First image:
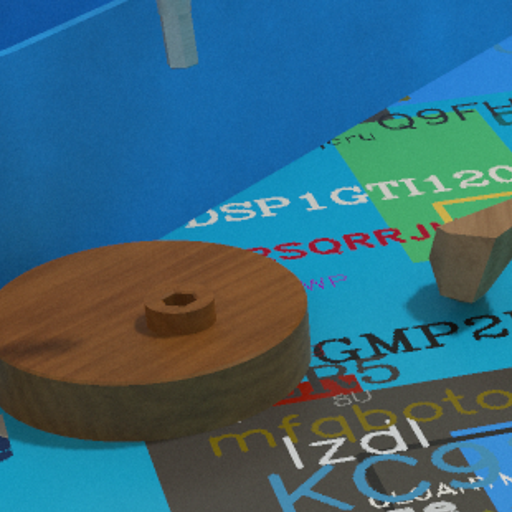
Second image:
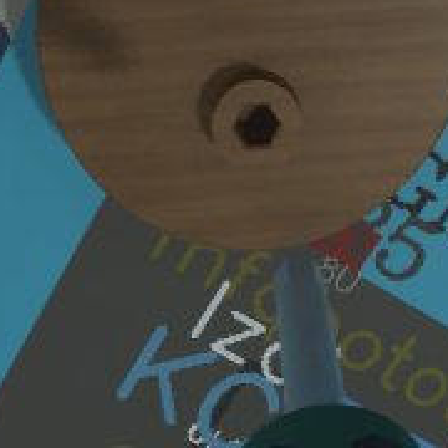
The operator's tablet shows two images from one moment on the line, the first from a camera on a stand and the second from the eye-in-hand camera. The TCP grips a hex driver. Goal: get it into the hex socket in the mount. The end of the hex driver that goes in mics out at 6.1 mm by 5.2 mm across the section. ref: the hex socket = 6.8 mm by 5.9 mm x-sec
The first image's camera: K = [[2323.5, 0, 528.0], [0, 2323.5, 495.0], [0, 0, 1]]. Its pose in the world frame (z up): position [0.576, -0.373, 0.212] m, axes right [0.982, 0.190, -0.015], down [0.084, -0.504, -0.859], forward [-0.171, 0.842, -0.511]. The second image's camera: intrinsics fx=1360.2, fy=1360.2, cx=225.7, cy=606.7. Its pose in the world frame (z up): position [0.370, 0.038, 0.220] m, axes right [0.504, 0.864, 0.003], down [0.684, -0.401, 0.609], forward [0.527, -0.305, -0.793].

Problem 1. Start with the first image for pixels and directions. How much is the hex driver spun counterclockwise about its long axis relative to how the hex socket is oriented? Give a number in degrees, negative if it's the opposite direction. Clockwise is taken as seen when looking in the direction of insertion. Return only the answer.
-5

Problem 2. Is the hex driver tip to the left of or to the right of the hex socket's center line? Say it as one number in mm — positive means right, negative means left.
5.0

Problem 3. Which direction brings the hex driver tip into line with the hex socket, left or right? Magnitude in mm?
Left, 5.0 mm

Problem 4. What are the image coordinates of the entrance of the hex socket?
(179, 298)

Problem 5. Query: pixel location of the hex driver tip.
(183, 65)

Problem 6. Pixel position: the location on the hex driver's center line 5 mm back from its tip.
(179, 38)

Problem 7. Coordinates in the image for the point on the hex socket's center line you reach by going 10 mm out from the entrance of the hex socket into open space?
(174, 250)

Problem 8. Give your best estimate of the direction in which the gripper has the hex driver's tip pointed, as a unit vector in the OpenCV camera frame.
[0.08, 0.88, 0.46]

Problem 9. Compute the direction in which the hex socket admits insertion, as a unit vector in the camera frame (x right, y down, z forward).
[0.02, 0.86, 0.51]

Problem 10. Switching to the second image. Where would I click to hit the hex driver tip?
(298, 275)

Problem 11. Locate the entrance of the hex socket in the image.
(256, 126)

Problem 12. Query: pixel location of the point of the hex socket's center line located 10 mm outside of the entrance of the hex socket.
(258, 149)

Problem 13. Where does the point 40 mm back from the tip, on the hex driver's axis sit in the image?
(316, 412)

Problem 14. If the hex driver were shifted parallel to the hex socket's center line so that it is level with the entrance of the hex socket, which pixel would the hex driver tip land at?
(284, 145)

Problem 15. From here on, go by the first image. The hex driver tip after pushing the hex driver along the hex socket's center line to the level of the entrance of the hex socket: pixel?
(205, 294)
